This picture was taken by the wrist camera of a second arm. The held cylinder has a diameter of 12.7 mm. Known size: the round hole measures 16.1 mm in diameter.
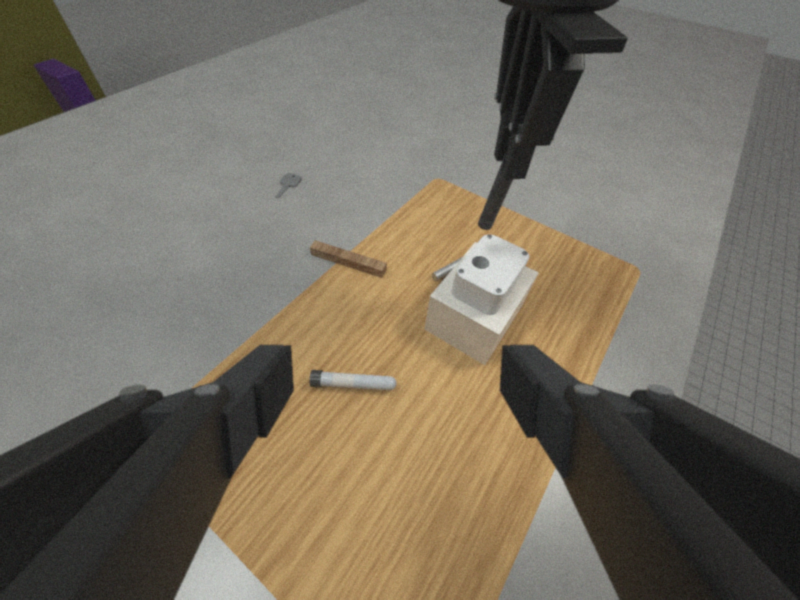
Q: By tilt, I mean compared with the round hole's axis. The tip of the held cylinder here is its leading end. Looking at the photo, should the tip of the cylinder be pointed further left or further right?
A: It should be pointed further right.
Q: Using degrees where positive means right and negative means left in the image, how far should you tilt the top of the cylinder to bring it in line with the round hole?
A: -5.2°
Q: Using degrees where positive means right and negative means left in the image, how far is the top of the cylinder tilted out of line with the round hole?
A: 5.2°
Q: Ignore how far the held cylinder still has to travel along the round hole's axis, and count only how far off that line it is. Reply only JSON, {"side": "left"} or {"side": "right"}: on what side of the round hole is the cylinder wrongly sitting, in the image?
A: {"side": "left"}
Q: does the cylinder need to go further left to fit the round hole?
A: no
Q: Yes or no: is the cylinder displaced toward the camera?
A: No
